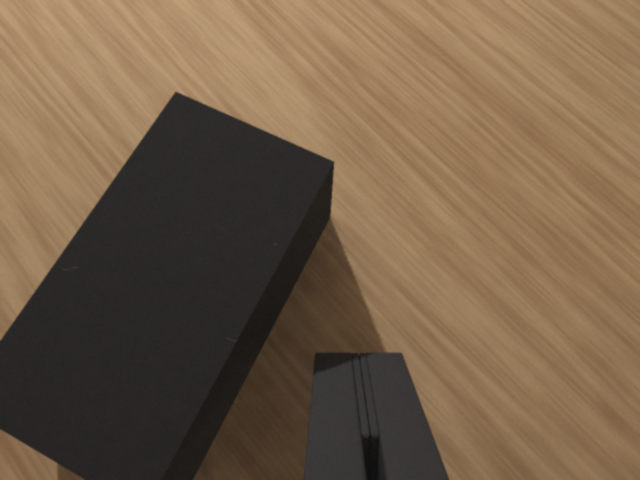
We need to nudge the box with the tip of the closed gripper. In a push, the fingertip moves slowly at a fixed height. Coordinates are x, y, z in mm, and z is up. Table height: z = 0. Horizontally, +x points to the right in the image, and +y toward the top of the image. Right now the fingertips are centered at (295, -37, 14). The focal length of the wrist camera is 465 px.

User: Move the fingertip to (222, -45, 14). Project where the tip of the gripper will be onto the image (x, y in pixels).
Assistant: (63, 413)

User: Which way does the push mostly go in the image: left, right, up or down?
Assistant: left

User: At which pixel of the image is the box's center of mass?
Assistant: (184, 289)

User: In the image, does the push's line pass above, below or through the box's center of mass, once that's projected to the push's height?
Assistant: Below it

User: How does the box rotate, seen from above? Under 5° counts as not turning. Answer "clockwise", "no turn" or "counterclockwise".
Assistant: clockwise

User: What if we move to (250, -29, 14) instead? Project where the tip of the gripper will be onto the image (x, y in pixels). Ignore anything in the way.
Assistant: (182, 346)

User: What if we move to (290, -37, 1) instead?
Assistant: (338, 381)

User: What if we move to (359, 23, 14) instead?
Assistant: (570, 166)
